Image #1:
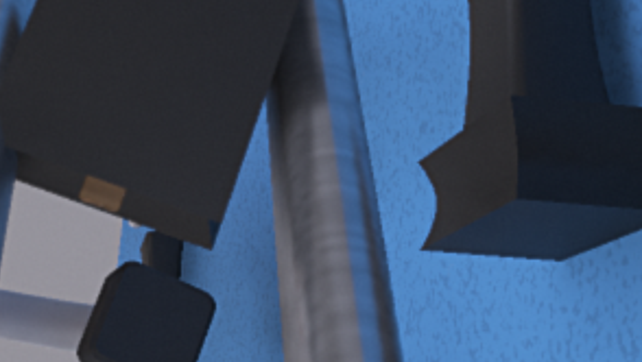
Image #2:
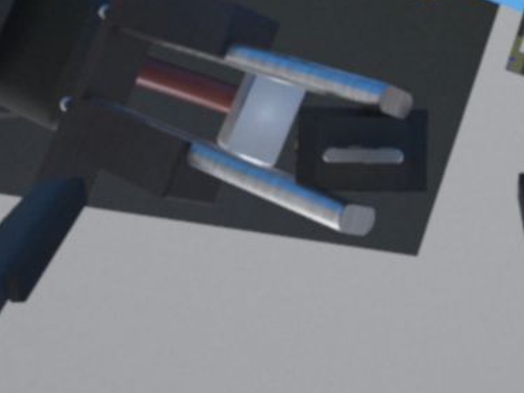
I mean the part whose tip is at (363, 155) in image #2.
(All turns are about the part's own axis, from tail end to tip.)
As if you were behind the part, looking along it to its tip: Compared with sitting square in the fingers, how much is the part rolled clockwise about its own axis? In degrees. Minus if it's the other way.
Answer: 17
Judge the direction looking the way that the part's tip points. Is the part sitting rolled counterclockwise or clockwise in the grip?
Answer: Clockwise
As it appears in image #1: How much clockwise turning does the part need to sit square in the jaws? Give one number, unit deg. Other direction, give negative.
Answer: -17
